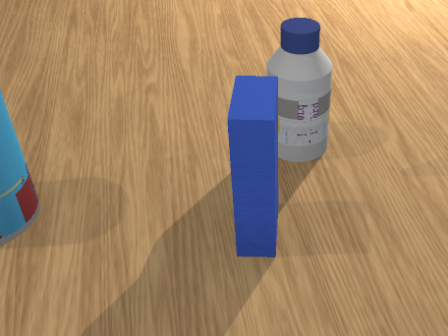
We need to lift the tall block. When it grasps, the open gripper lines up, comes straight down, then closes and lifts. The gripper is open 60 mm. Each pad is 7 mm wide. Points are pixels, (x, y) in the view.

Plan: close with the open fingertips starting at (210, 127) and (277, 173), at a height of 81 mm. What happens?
It slips out as the fingers close.
